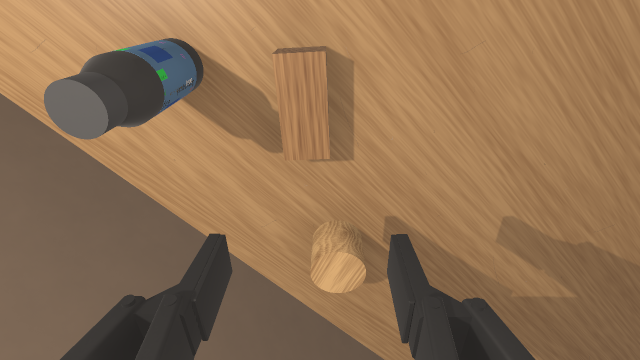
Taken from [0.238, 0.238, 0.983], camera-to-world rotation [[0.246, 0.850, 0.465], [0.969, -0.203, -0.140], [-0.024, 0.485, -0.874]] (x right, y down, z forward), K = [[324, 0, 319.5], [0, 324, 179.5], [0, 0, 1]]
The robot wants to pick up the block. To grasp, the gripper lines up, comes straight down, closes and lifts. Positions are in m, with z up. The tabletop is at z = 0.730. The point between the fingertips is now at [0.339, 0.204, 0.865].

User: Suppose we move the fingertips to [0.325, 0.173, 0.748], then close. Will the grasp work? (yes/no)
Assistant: no
